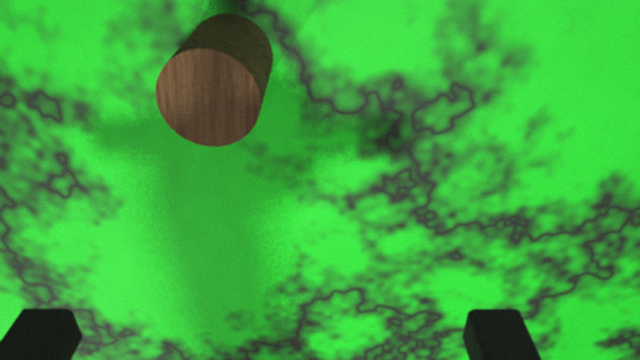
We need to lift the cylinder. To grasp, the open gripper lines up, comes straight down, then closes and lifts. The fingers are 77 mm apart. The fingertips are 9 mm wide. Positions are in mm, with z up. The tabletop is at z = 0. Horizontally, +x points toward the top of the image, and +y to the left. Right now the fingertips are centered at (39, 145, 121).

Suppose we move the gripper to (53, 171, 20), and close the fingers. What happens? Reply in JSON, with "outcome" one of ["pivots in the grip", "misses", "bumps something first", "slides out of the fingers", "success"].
{"outcome": "success"}

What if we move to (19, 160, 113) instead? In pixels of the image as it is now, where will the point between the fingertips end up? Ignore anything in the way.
(218, 357)

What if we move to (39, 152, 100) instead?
(251, 257)

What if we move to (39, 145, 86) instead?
(283, 220)

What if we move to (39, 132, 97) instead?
(334, 248)

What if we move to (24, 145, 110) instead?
(278, 333)
